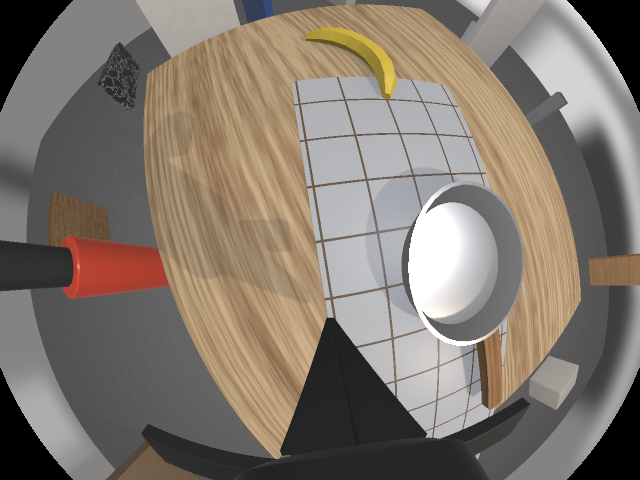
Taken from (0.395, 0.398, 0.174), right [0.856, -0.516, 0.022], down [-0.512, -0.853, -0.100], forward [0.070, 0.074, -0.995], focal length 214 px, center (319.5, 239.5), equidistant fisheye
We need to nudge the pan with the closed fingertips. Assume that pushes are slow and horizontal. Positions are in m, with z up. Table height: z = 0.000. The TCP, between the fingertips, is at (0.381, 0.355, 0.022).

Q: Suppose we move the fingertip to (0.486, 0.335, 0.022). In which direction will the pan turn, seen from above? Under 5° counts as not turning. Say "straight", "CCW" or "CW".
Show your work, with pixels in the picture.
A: The push goes from (330, 322) to (450, 266).
In the picture, it goes mostly right.
The center of mass is at (467, 272). Projected to the push's height, it's at (474, 273).
The push's line passes above the center of mass.
Pushing right, above the center of mass, turns it clockwise.
Answer: CW

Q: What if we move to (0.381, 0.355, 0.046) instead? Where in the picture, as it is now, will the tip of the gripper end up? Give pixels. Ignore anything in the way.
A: (332, 333)

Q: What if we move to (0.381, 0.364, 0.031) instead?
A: (324, 315)

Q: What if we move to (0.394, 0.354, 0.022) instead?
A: (346, 313)

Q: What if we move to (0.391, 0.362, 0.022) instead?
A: (335, 306)

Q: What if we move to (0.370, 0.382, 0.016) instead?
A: (297, 296)
